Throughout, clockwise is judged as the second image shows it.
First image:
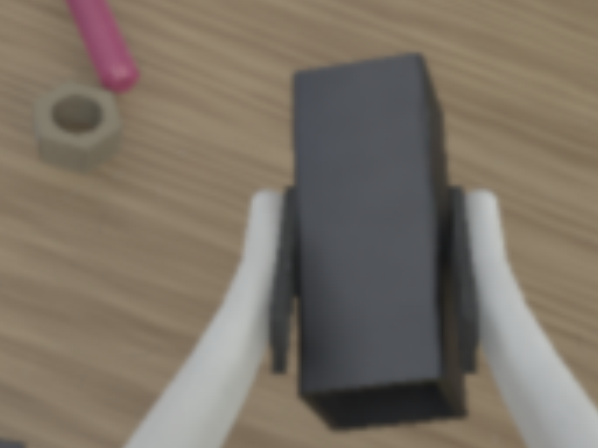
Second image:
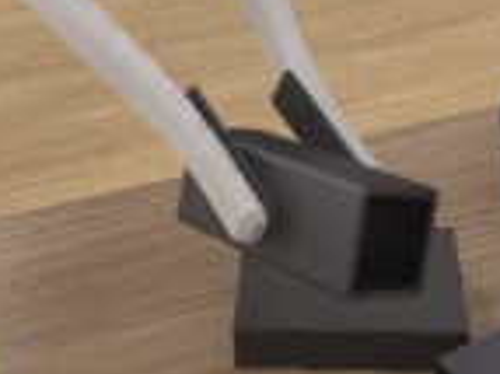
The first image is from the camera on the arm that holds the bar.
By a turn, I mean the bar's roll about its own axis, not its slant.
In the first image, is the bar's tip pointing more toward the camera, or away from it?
Away
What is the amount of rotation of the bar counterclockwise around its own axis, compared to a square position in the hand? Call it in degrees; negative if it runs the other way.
-13
